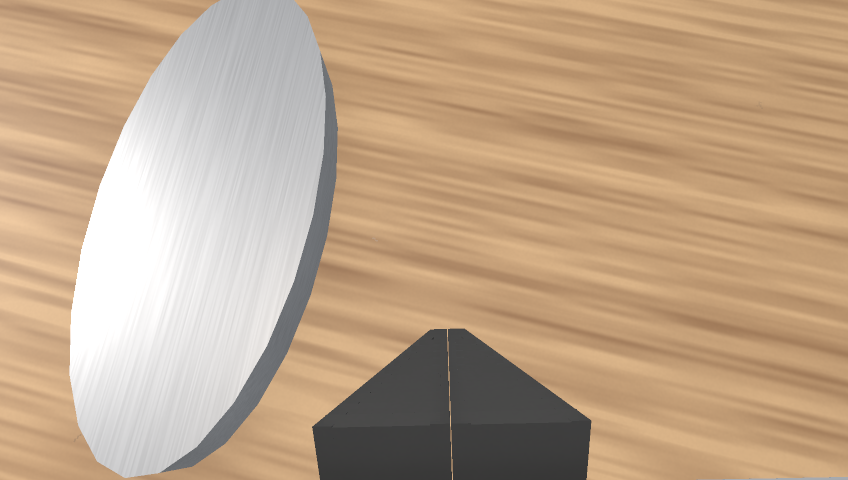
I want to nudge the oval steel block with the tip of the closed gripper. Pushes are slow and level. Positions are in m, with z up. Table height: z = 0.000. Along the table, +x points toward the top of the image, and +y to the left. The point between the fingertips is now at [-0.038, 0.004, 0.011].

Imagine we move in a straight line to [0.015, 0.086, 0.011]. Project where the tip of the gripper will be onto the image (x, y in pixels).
[145, 158]

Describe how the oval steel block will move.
It slides along with almost no turn.
